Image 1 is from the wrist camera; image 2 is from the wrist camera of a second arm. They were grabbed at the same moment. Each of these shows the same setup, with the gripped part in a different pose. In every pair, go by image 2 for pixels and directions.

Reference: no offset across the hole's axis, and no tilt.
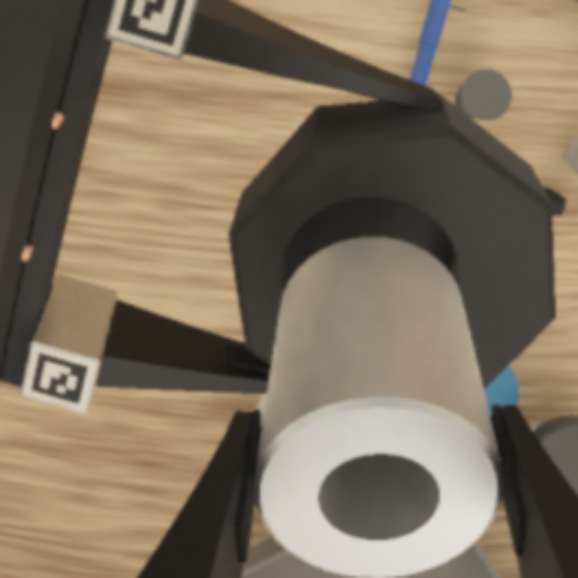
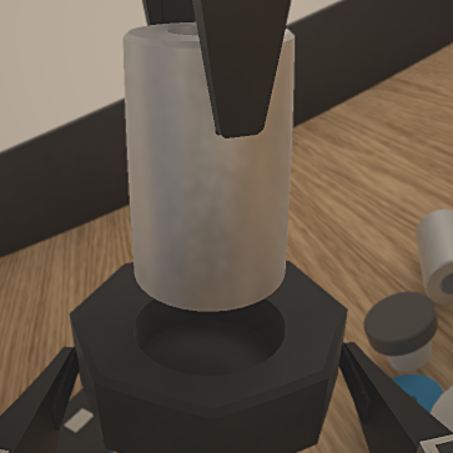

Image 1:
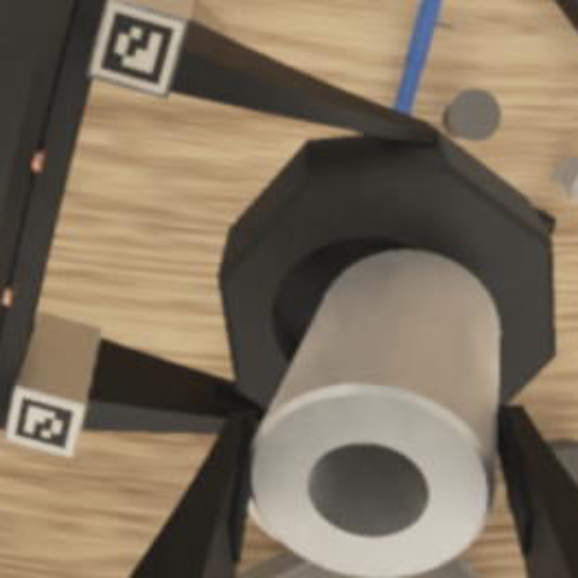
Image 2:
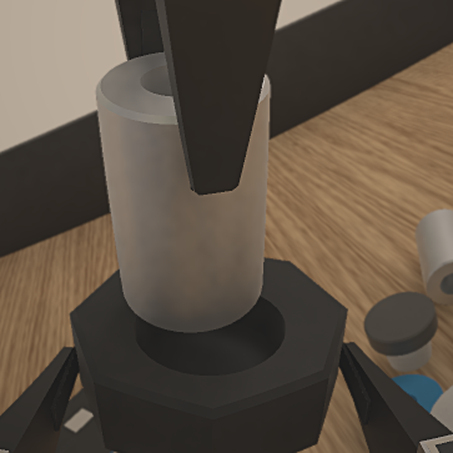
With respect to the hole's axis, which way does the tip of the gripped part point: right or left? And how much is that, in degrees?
1° right

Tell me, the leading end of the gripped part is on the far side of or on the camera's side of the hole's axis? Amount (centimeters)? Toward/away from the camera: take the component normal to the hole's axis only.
0.75 cm to the far side

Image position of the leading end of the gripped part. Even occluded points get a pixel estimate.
x=192, y=280

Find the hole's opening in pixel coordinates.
x=209, y=325

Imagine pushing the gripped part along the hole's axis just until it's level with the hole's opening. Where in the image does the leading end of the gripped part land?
x=192, y=310

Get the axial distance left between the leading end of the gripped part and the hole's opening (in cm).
1.03

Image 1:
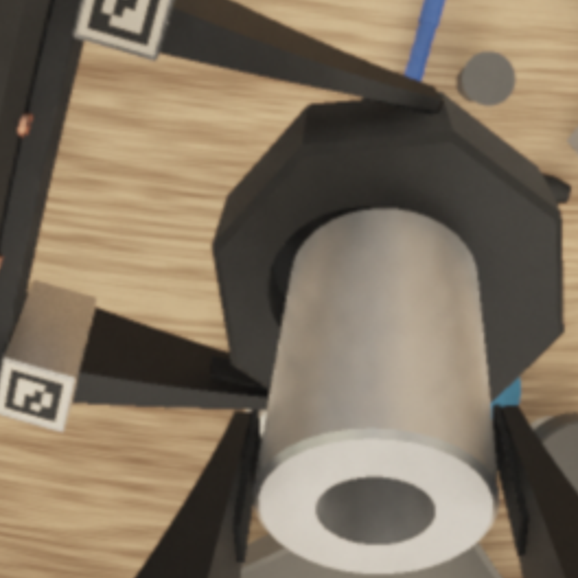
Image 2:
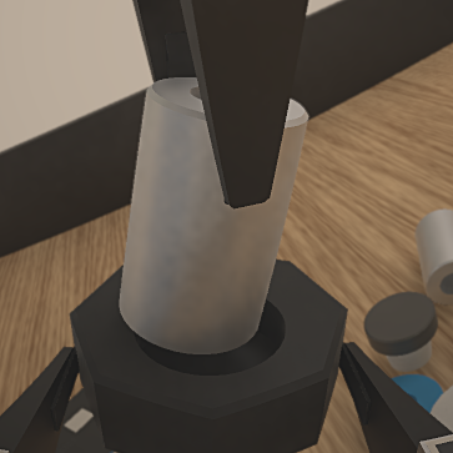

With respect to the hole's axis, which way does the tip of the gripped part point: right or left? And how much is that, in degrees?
9° left

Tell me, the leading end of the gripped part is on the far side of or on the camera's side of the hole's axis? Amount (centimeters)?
0.25 cm to the far side

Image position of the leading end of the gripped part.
x=189, y=308

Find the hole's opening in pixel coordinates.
x=209, y=325

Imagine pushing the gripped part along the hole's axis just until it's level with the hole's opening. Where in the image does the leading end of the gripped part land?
x=190, y=320

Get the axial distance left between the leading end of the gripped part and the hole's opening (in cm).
0.42
